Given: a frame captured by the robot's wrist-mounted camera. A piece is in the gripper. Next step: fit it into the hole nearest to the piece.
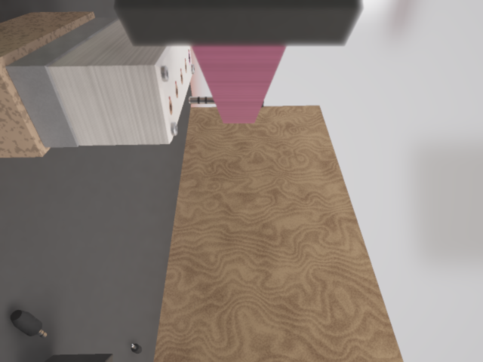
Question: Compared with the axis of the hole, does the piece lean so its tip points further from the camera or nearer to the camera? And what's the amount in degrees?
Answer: Can't tell exactly from this view: probably between 12.0° nearer and 21.0° further. A closer look or another angle would help.
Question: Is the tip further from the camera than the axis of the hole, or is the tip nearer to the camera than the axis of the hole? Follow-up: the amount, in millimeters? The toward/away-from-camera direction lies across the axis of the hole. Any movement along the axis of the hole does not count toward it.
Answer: Can't tell exactly from this view: probably between 6 mm nearer and 5 mm further. I'd look again from closer, or from another side.
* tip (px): (189, 100)
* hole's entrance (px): (170, 107)
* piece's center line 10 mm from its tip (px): (209, 100)
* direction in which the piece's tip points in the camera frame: [-1.00, 0.00, 0.00]
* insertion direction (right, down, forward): [-1.00, 0.02, -0.01]
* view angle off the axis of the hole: 78.1°
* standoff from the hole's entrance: 10 mm
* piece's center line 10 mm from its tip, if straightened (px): (209, 100)
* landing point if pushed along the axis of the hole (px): (169, 100)
